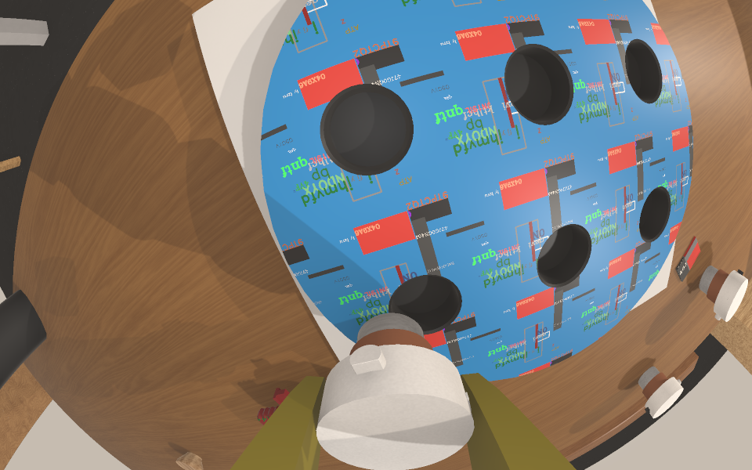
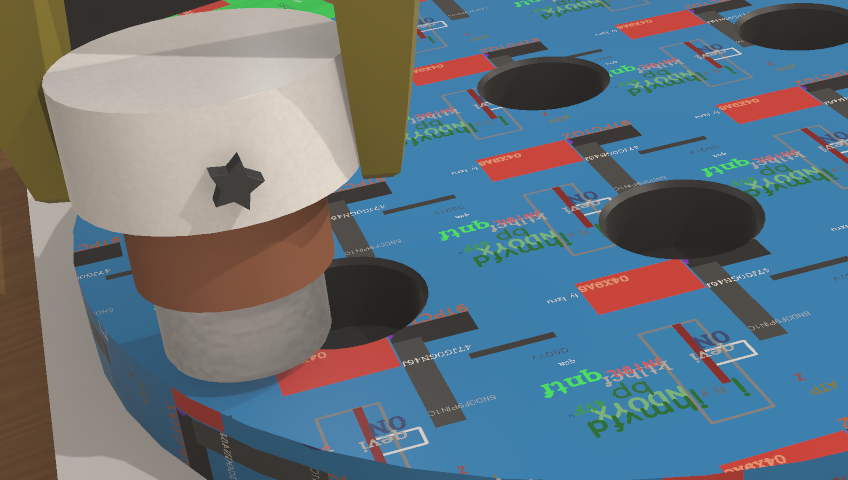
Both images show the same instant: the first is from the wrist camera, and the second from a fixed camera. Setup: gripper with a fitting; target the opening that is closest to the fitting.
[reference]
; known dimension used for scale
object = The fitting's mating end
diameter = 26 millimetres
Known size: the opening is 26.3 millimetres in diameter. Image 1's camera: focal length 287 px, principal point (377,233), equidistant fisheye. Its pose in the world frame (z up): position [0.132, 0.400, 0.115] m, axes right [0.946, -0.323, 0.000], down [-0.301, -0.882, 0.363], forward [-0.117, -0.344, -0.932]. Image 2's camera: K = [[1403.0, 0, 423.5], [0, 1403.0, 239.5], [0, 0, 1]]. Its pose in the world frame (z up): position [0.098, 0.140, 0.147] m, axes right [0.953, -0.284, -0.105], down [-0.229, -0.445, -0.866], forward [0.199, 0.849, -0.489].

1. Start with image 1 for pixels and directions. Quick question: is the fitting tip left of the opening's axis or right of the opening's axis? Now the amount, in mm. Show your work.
Tip at (390,338), opening at (425,307)
Gap along the axis ≈ 2.5 mm
Pushed straight in, it lands at (390,334)
Its miss has a component of 39.1 px left
Scale that way ≈ 2.59 px/mm
Offset = 39.1 / 2.59 = 15.1 mm
Answer: Left, 15.1 mm

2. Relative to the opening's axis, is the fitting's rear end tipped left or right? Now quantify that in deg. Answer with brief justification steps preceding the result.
Tip at (390,338)
30 mm back along its center line: (393,397)
If it were straight, that would be at (393,399)
The difference has a component of 0.4 px right
At about 3.21 px/mm, that's 0.4 / 3.21 = 0.1 mm
Its rear end leans asin(0.1 / 30) = 0° that way
Answer: 0 deg

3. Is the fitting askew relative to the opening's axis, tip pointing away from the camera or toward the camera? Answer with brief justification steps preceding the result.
If it were straight, the fitting would be seen about 42° from end-on
It's seen about 39° from end-on
Its rear end leans 42 - 39 = 3° toward the camera, so its tip points away from the camera
Answer: Away

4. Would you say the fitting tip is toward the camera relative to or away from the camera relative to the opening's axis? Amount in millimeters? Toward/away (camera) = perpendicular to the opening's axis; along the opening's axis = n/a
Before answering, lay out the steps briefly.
Image 1: tip at (390,338), opening at (425,307)
Image 2: tip at (249,339), opening at (342,300)
Let g be the gap along the axis, d the offset away from image 1's camera, and s the offset to the right in image 1
s ≈ -15.1 mm
In image 1 it looks 8.9 mm out along the axis: 0.6 g + 0.79 d + 0.09 s = 8.9
In image 2 it looks -3.6 mm out along the axis: 0.85 g - 0.52 d = -3.6
Solving: g = 2.5 mm, d = 11.1 mm
Answer: Away, 11.1 mm
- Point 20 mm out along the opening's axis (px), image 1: (434,342)
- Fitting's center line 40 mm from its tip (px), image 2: (203,98)
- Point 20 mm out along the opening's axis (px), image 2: (325,192)
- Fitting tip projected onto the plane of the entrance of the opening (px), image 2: (252,352)
